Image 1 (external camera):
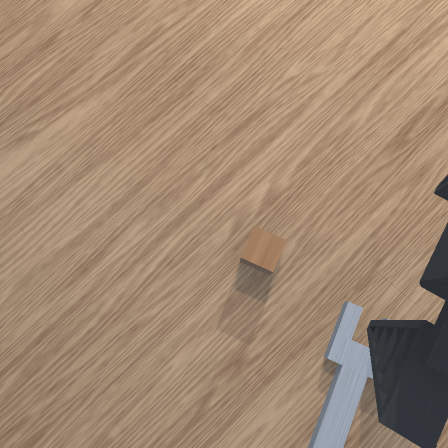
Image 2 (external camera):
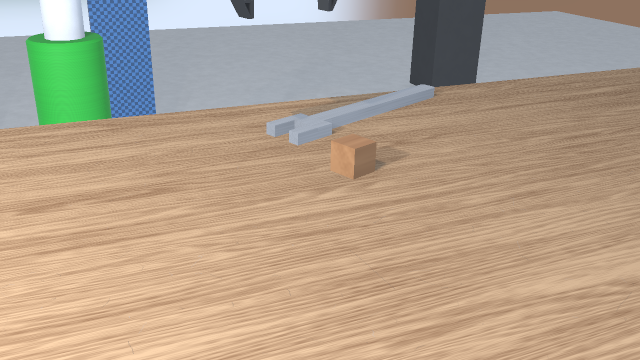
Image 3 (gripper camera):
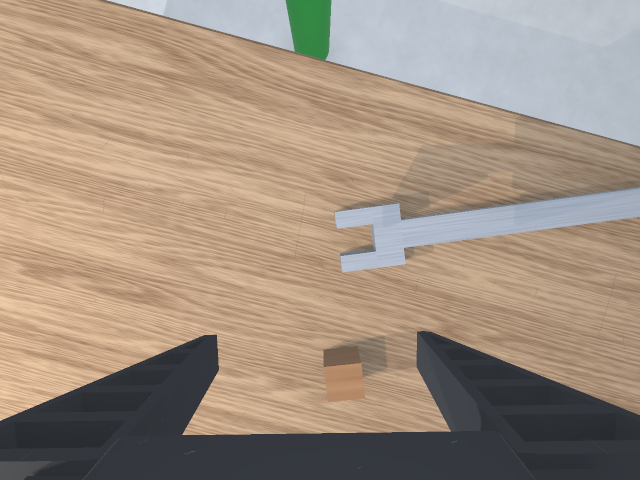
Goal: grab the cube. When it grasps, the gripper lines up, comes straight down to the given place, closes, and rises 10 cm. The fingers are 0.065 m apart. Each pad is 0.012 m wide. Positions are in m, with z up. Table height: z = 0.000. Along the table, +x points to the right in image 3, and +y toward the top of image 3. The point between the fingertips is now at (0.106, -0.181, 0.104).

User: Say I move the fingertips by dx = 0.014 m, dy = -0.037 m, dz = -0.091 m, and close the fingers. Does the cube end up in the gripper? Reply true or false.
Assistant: false

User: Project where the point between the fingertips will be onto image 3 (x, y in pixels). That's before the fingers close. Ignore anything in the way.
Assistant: (341, 339)
